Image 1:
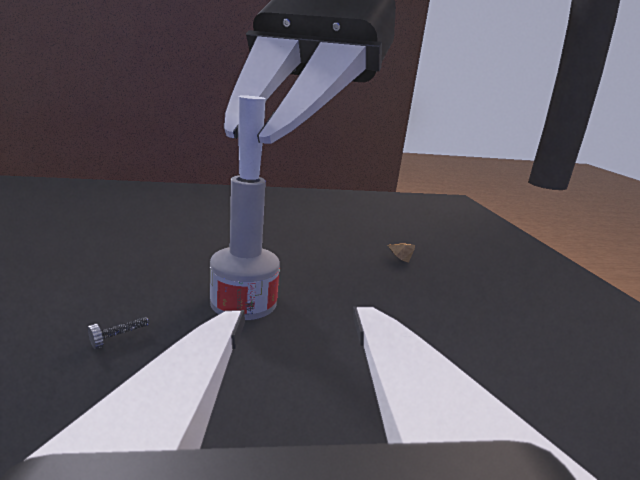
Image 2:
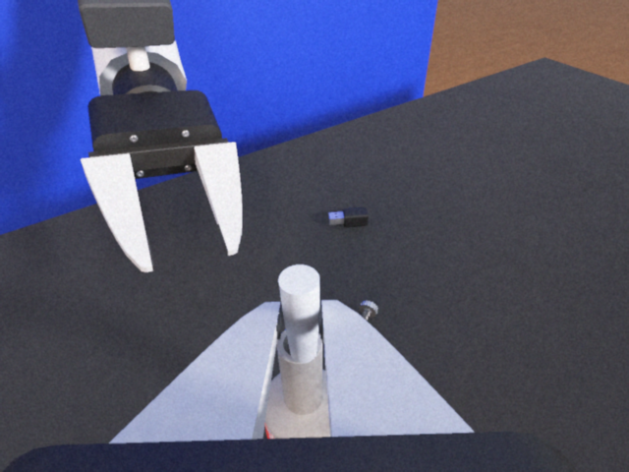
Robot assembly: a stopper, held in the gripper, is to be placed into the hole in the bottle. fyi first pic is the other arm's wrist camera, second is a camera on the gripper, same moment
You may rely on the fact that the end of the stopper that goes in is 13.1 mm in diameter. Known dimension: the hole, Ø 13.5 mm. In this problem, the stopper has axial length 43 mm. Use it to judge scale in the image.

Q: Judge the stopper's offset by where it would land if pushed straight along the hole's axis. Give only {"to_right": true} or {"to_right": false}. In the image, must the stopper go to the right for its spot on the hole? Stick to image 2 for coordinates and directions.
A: {"to_right": false}
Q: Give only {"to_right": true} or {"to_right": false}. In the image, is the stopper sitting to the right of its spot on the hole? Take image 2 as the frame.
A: {"to_right": true}
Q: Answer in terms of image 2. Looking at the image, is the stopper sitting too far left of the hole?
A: No
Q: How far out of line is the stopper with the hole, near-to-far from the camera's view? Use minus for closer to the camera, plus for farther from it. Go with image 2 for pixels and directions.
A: -4 mm
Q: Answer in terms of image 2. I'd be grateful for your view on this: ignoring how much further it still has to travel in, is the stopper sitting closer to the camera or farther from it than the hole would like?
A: closer
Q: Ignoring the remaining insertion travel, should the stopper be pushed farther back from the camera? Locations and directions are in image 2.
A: Yes.
